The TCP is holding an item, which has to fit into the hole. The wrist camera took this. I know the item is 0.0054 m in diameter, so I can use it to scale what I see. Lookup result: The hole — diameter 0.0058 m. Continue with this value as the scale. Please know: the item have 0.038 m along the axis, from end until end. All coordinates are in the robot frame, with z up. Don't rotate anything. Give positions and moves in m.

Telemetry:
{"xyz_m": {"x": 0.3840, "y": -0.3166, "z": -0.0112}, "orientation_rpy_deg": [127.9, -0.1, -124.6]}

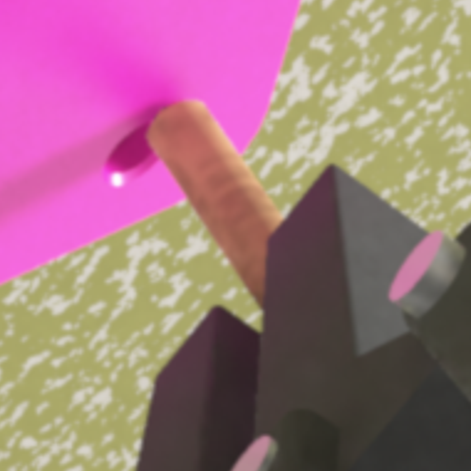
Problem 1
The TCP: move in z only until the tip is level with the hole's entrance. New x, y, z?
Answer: {"x": 0.3840, "y": -0.3166, "z": -0.0117}
